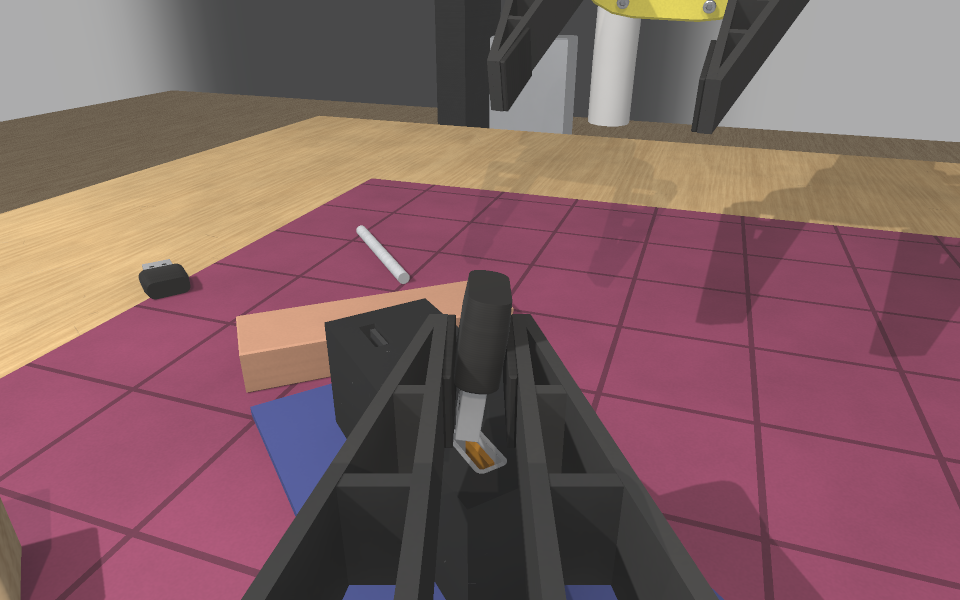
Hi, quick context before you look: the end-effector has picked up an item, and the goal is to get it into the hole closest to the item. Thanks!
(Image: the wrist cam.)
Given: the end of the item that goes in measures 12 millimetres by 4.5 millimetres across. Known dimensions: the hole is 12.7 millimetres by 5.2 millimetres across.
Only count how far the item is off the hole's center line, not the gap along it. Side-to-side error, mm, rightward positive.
-2 mm
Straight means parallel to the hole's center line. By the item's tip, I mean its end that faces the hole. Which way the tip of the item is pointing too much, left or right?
It points too much to the left.
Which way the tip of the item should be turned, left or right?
It should be turned to the right.
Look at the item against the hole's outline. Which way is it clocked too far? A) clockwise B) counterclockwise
A
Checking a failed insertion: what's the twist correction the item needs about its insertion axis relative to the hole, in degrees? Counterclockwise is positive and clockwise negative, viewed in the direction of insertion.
30°
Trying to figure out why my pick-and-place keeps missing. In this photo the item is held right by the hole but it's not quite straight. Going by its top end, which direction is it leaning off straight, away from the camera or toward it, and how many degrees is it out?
Away from the camera, 4°
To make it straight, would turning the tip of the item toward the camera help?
No
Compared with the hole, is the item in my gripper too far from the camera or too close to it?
It's too close to the camera.
